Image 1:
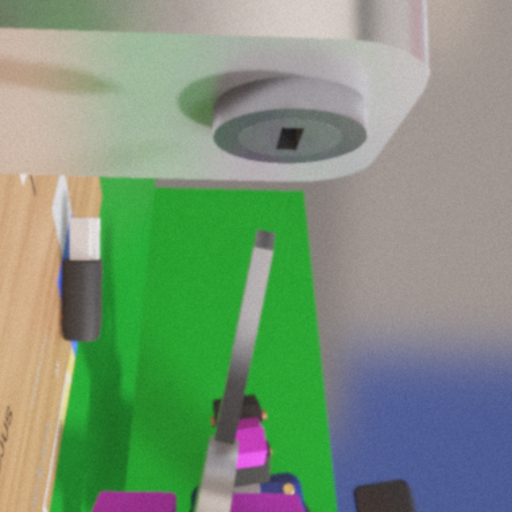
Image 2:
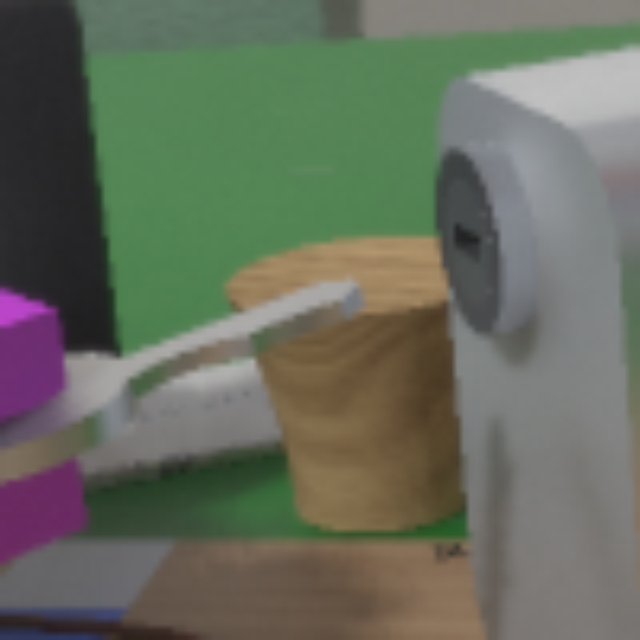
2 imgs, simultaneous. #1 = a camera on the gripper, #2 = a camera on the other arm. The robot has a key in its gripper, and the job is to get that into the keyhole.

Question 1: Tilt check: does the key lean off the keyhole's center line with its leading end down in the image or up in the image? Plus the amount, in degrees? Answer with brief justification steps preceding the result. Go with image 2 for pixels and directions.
Leading end at x=358, y=292
30 mm back along its center line: x=95, y=392
If it were straight, that would be at x=83, y=342
The difference has a component of 51.1 px down in the image
At about 9.65 px/mm, that's 51.1 / 9.65 = 5.3 mm
Its back end leans asin(5.3 / 30) = 10° that way, so its leading end points up in the image
Answer: 10° up
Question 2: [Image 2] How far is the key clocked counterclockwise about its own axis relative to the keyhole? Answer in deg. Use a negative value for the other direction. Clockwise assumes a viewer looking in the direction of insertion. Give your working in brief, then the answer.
Across its leading end, its midline runs from x=355, y=281 to x=361, y=302
Matched to the keyhole, that would run from x=355, y=281 to x=361, y=302
So it's rolled about 0°
Answer: 0
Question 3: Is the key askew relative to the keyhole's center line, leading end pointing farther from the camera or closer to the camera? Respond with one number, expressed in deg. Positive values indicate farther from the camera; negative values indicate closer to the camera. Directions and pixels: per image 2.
-4
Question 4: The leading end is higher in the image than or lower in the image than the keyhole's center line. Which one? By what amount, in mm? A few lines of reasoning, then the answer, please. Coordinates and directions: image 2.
Leading end at x=358, y=292, keyhole at x=467, y=242
Gap along the axis ≈ 12.8 mm
Pushed straight in, it lands at x=471, y=271
Its miss has a component of 28.8 px down in the image
Scale that way ≈ 9.38 px/mm
Offset = 28.8 / 9.38 = 3.1 mm
Answer: 3.1 mm lower
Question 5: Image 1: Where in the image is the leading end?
x=265, y=233
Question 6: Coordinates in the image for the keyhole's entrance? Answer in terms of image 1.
x=289, y=138
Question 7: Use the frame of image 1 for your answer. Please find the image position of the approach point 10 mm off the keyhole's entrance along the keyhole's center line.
x=289, y=211
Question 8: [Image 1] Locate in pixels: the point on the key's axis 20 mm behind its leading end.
x=234, y=386
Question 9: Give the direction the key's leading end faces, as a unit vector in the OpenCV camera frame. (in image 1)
[0.20, -0.96, 0.21]
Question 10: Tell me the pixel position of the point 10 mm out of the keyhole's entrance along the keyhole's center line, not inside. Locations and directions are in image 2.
x=379, y=258
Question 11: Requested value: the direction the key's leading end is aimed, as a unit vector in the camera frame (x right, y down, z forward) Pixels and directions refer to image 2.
[0.92, -0.36, 0.14]
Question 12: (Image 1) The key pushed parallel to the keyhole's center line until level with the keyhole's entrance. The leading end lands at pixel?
x=266, y=139
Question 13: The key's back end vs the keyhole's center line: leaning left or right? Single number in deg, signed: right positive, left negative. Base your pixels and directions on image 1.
-11
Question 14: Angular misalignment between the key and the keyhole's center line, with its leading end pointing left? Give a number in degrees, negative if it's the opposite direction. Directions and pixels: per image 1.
-11
